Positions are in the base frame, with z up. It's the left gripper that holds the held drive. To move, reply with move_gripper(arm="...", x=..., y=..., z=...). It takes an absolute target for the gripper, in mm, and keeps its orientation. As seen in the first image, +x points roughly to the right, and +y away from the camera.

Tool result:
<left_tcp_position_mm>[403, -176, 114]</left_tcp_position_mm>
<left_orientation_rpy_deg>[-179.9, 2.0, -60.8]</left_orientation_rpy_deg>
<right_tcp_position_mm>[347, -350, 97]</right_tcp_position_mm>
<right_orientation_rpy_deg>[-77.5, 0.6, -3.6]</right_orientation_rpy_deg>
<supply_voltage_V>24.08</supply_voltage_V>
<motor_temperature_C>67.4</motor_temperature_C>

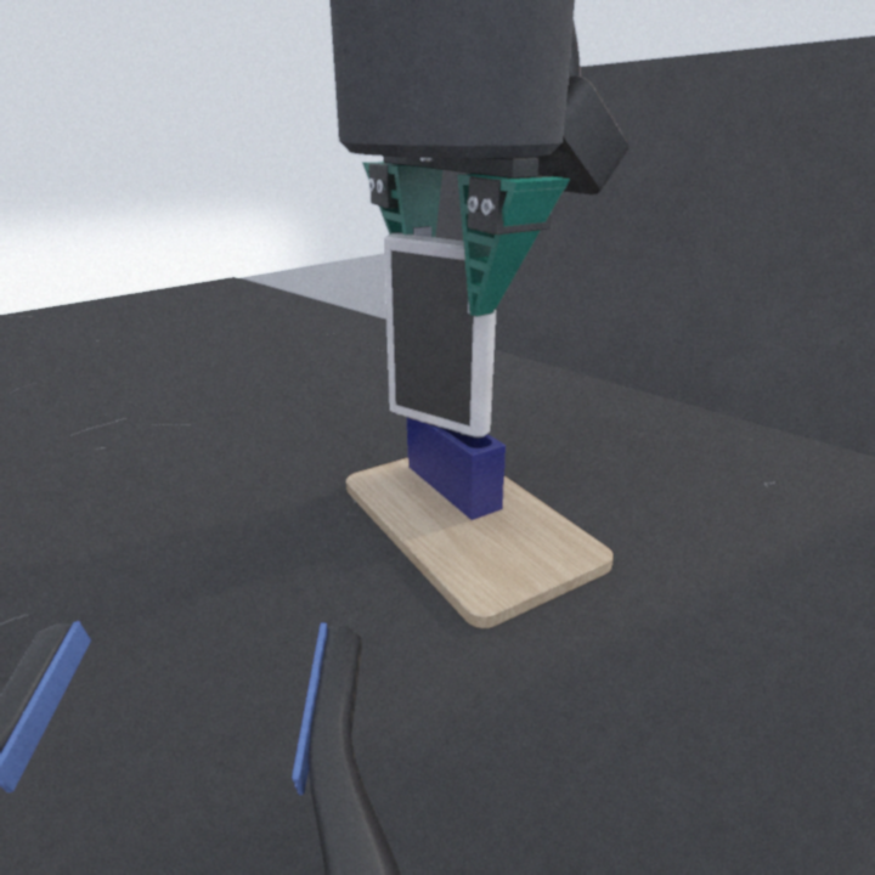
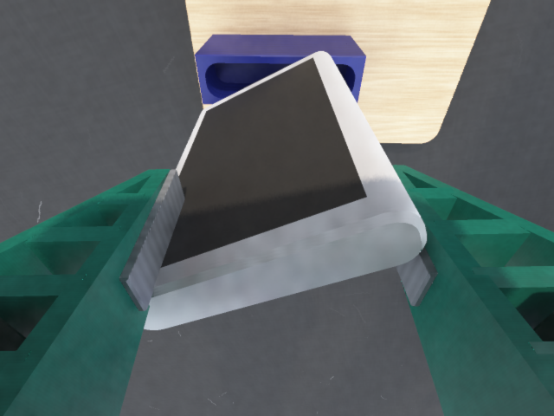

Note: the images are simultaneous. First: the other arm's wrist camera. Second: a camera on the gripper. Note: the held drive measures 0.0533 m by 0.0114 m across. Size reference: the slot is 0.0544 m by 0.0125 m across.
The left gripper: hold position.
move_gripper(arm="left", x=403, y=-176, z=114)
